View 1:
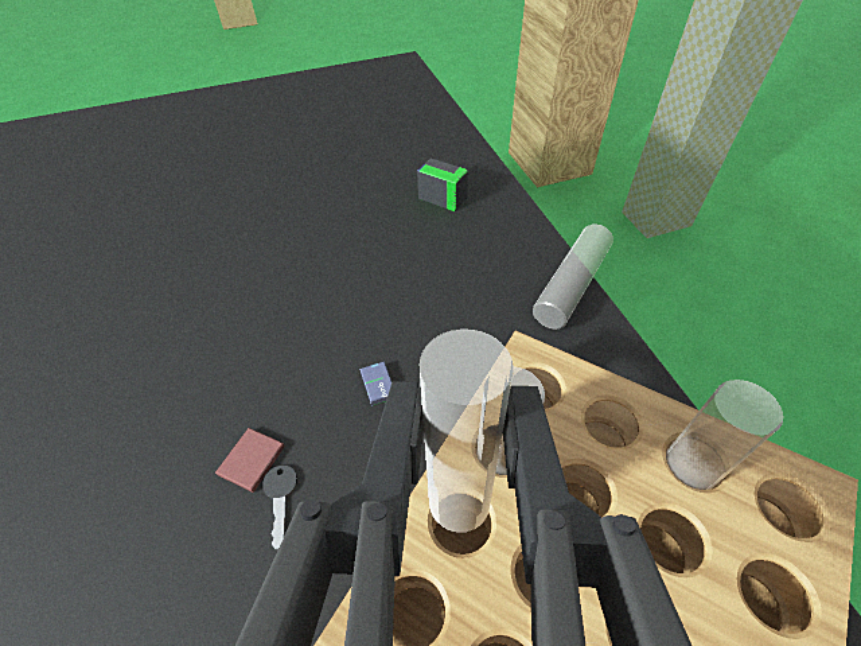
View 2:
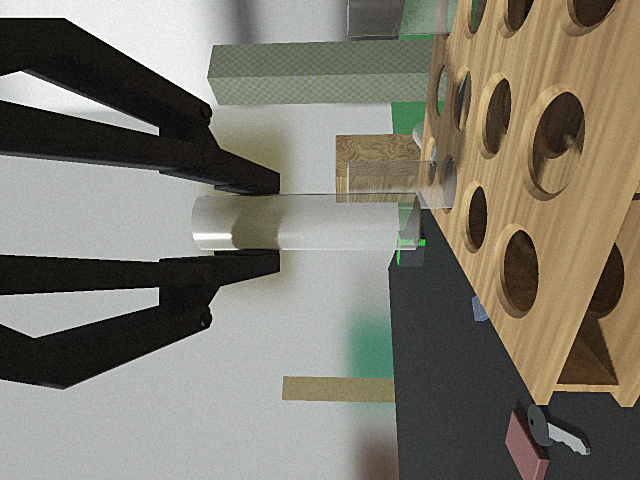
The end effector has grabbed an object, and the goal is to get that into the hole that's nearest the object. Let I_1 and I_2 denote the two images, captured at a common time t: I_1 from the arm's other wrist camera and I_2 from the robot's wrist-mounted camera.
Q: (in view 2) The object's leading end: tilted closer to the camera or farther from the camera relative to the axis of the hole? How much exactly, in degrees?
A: closer, 2°
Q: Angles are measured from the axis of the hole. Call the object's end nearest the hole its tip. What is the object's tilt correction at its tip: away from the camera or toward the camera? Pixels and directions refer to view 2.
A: The tip needs 2° away from the camera.
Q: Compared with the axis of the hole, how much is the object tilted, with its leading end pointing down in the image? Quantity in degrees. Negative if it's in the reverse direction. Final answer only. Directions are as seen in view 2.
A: 0
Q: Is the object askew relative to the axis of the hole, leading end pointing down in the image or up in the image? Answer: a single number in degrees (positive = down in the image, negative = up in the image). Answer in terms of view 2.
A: 0
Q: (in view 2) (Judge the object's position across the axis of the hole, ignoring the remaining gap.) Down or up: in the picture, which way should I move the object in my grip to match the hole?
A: up
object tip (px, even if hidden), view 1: [459, 501]
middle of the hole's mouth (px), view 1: [461, 521]
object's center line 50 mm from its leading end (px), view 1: [462, 446]
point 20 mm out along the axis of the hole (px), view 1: [462, 506]
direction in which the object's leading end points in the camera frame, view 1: [0.03, 0.66, 0.75]
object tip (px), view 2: [416, 221]
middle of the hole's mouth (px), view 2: [472, 217]
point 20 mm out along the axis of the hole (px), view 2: [426, 217]
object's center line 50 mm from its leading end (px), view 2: [304, 222]
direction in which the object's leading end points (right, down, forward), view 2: [1.00, 0.00, -0.09]
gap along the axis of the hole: 24.4 mm
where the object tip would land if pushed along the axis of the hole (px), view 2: [472, 221]
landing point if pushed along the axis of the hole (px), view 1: [458, 520]
